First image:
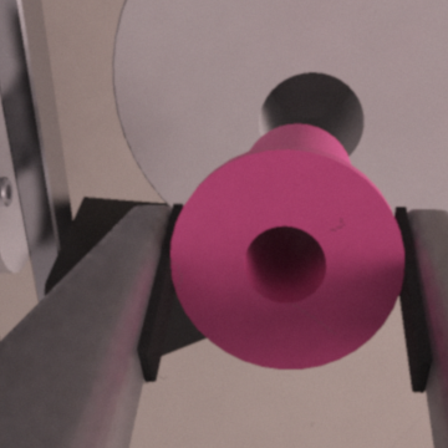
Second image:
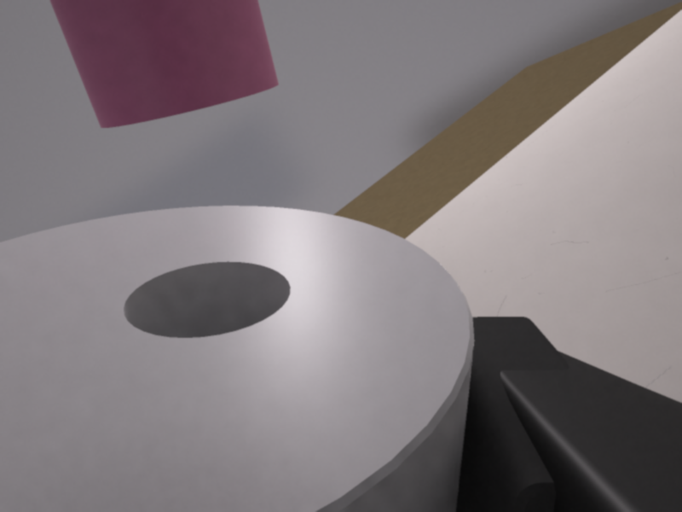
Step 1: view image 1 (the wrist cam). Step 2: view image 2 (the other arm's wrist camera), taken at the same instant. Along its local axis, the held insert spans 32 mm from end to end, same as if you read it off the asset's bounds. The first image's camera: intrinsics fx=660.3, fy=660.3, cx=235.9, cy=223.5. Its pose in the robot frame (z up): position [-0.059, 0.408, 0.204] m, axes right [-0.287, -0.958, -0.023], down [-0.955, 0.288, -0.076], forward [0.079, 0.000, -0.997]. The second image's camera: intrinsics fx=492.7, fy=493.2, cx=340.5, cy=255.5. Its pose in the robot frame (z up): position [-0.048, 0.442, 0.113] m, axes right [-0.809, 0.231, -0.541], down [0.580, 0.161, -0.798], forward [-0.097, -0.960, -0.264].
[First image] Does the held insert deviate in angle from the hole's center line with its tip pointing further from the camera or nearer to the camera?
further
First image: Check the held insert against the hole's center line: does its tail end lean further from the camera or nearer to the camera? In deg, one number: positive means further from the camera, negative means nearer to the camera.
-11
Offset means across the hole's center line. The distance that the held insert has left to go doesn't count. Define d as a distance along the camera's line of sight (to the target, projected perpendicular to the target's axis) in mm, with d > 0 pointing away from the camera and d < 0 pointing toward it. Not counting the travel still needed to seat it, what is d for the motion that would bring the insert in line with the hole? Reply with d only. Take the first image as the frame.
-1.2
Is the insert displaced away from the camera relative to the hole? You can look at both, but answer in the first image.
Yes
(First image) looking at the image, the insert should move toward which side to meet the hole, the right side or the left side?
the right side
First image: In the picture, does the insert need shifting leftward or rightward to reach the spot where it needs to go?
It needs shifting rightward.
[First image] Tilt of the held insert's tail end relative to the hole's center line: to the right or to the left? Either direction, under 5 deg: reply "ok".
ok
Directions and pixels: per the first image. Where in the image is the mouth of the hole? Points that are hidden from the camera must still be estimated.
(311, 124)
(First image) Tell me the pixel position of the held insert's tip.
(296, 179)
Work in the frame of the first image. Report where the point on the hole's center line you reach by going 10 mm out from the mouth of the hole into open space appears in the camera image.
(311, 147)
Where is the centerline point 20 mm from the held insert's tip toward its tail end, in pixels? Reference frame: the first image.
(290, 223)
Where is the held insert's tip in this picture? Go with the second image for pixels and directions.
(192, 104)
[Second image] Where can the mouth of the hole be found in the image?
(210, 294)
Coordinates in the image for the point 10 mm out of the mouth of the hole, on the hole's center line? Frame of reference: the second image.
(197, 197)
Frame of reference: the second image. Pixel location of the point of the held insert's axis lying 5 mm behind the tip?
(171, 38)
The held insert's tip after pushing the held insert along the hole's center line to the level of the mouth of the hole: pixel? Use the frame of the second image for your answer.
(217, 303)
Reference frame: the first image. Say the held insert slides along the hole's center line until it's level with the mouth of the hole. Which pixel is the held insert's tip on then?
(298, 131)
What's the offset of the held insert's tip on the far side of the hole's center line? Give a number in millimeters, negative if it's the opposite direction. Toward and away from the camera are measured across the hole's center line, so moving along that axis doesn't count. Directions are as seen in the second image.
-2.2
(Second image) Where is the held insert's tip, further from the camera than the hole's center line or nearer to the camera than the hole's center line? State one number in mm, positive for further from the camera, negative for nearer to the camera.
-2.2
